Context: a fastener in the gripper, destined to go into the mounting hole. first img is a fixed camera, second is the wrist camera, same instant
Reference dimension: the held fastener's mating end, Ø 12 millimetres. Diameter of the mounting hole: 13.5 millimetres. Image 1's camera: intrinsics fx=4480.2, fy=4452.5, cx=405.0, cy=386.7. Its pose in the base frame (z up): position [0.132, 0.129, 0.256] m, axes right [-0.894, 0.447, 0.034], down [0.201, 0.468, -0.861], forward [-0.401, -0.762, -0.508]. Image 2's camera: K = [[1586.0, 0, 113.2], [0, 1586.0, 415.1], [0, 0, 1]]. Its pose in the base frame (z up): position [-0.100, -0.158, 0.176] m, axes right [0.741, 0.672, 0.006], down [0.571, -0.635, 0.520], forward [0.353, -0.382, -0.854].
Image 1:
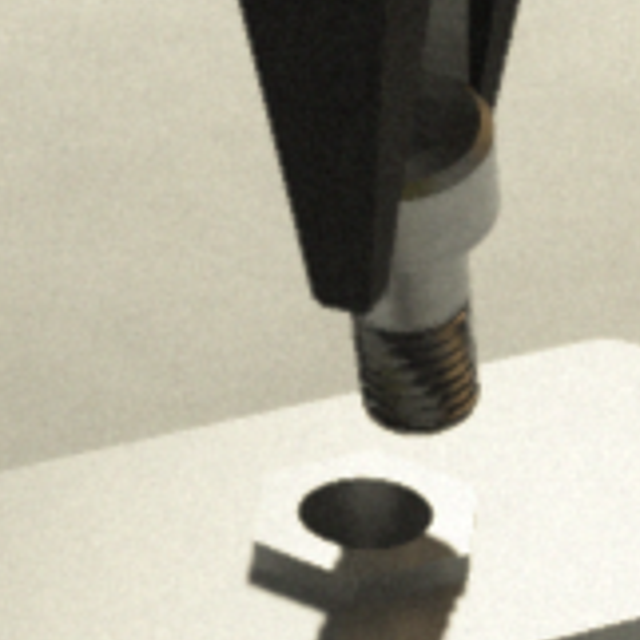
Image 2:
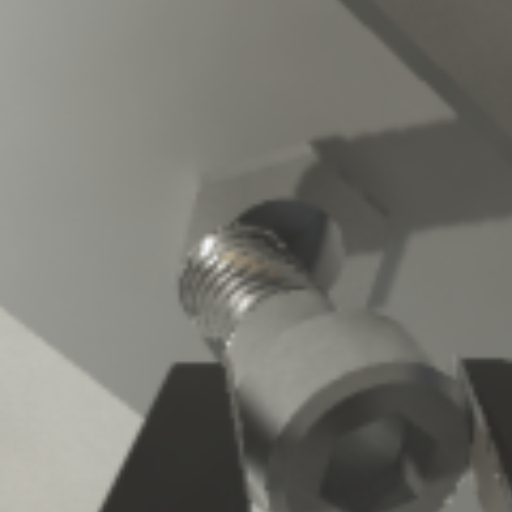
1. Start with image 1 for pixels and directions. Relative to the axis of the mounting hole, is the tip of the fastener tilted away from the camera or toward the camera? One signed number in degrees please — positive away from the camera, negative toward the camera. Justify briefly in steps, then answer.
If it were straight, the fastener would be seen about 59° from end-on
It's seen about 45° from end-on
Its rear end leans 59 - 45 = 14° toward the camera, so its tip points away from the camera
Answer: +14
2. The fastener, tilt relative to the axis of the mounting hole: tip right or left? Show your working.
Tip at (420, 397)
20 mm back along its center line: (405, 248)
If it were straight, that would be at (428, 217)
The difference has a component of 21.9 px left
At about 10.6 px/mm, that's 21.9 / 10.6 = 2.1 mm
Its rear end leans asin(2.1 / 20) = 6° that way, so its tip points right
Answer: Right
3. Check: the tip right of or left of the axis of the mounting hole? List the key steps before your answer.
Tip at (420, 397), mounting hole at (365, 512)
Gap along the axis ≈ 10.6 mm
Pushed straight in, it lands at (417, 489)
Its miss has a component of 50.4 px right
Scale that way ≈ 10.23 px/mm
Offset = 50.4 / 10.23 = 4.9 mm
Answer: Right
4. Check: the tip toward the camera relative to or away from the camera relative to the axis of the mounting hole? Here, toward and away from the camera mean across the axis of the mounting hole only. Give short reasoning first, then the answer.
Image 1: tip at (420, 397), mounting hole at (365, 512)
Image 2: tip at (232, 276), mounting hole at (281, 257)
Let g be the gap along the axis, d the offset away from image 1's camera, and s the offset to the right in image 1
s ≈ 4.9 mm
In image 1 it looks 11.4 mm out along the axis: 0.85 g + 0.53 d = 11.4
In image 2 it looks -5.1 mm across the axis (right is positive): -0.99 d - 0.1 s = -5.1
Solving: g = 10.5 mm, d = 4.7 mm
Answer: Away
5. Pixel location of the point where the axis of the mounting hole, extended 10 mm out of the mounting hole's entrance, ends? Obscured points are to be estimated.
(368, 425)
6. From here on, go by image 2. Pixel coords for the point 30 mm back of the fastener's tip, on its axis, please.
(351, 433)
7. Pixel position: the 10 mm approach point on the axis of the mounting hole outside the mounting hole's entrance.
(290, 300)
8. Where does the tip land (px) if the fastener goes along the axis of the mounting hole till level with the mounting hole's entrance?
(225, 231)
